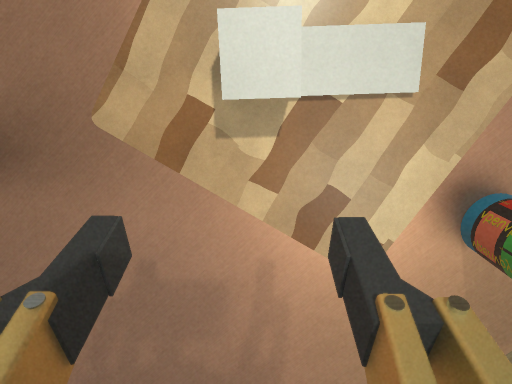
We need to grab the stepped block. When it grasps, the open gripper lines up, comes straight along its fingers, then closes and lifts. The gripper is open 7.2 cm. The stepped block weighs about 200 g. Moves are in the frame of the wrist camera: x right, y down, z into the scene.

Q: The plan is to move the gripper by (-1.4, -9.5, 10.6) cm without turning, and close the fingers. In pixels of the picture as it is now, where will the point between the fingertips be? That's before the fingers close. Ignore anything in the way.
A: (220, 75)

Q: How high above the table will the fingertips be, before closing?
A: 4.4 cm

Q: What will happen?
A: A finger hits the stepped block on the way in.

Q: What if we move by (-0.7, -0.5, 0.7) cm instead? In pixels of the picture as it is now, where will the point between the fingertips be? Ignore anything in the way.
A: (212, 220)

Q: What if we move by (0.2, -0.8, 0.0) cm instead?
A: (234, 213)
